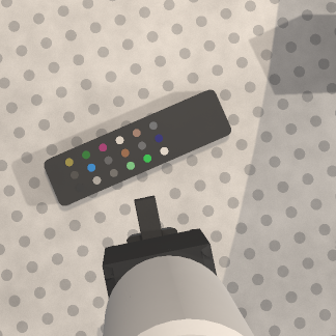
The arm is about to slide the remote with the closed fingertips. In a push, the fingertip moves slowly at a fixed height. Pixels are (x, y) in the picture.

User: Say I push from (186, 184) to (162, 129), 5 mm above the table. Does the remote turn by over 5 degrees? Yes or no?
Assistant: Yes

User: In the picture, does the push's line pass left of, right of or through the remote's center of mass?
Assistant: Right of it

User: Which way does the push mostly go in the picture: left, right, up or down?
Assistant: up
